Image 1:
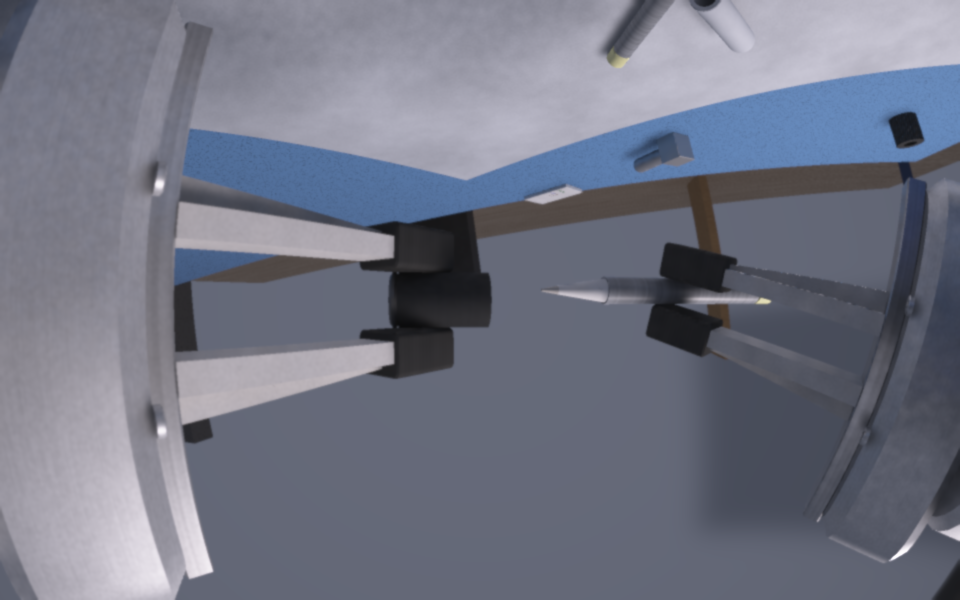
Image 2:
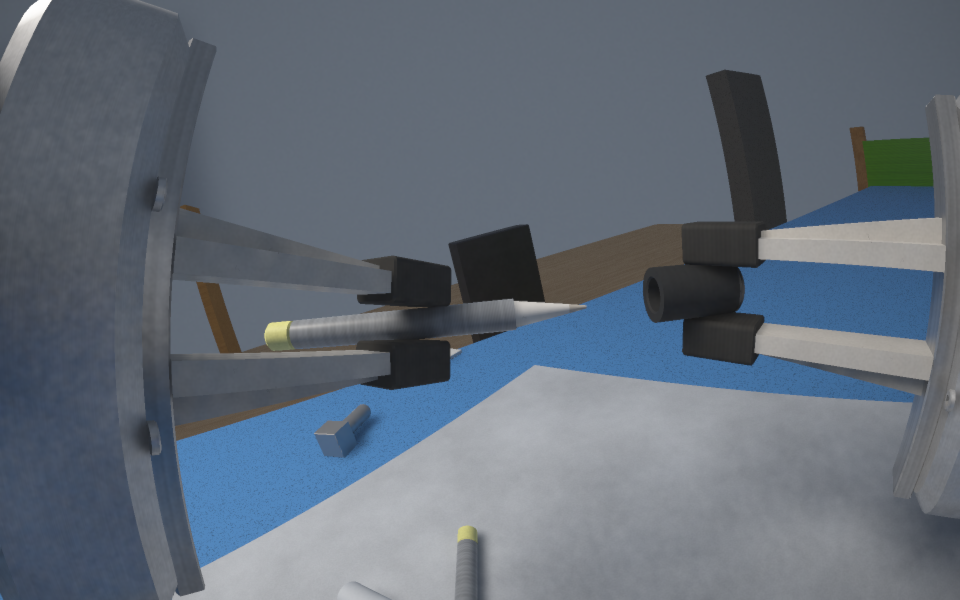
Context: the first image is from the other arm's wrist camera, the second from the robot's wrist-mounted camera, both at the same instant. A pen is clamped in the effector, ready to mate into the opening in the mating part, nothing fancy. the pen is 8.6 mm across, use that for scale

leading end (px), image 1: (541, 289)
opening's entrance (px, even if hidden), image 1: (487, 299)
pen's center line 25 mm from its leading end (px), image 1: (617, 290)
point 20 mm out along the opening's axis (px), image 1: (558, 299)
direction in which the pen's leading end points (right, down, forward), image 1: [-0.99, 0.00, -0.12]
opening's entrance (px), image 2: (652, 295)
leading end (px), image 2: (586, 306)
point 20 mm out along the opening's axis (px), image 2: (581, 302)
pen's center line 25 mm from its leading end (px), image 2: (496, 316)
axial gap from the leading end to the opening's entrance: 17.1 mm
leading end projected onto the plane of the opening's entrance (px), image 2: (643, 300)
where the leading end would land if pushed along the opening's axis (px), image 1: (484, 289)
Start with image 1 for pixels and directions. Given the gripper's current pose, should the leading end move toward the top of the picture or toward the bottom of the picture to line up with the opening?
down
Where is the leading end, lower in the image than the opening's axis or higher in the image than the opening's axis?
higher
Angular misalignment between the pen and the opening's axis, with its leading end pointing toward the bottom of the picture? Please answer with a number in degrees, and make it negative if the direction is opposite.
0.0
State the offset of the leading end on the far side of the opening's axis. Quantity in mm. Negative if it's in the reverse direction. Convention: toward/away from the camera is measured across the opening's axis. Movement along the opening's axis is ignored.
+7.3
